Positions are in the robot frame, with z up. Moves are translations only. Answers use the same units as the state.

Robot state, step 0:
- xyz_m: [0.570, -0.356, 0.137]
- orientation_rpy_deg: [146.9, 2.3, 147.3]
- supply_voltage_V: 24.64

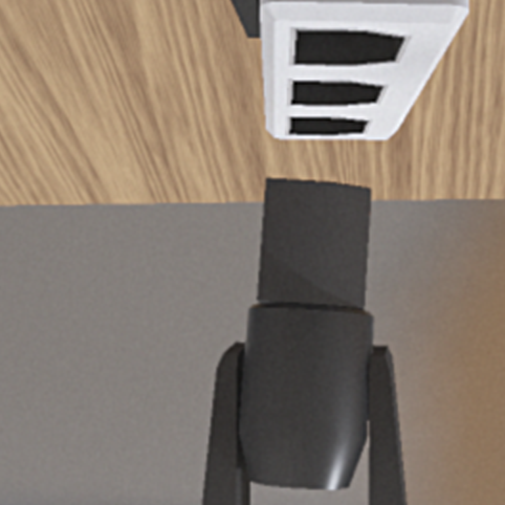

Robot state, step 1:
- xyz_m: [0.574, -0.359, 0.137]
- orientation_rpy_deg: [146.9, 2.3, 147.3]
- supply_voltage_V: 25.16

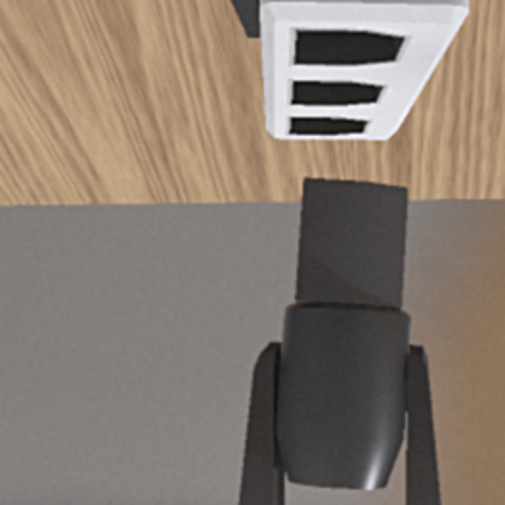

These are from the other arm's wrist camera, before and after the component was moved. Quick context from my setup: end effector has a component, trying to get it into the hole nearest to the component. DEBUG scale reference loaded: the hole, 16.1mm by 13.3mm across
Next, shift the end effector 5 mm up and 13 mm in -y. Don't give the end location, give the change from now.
[0.000, -0.013, 0.005]
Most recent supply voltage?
25.16 V
